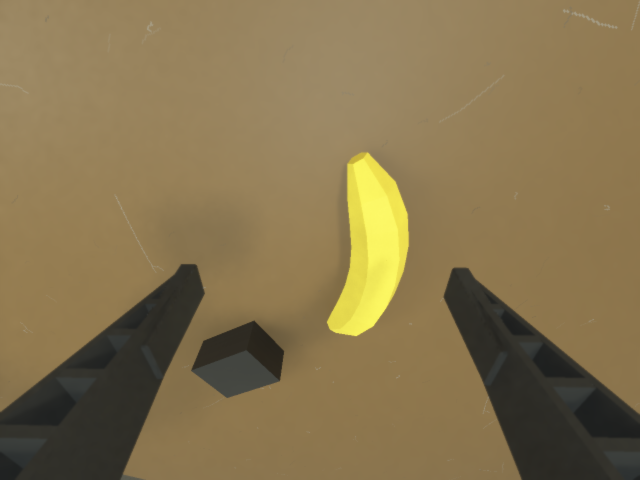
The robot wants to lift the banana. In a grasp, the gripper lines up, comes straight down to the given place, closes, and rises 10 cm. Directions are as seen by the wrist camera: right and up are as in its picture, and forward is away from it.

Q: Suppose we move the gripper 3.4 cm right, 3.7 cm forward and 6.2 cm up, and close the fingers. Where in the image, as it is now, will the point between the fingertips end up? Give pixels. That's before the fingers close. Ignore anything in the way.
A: (389, 150)

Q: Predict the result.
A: It slips out as the fingers close.
